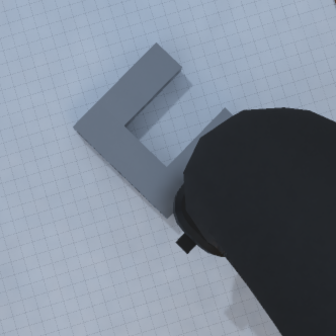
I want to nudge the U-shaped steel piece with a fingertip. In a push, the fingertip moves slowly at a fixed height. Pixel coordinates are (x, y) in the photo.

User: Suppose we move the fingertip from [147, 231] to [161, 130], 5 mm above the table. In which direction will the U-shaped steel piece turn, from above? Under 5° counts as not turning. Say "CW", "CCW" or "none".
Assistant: CCW
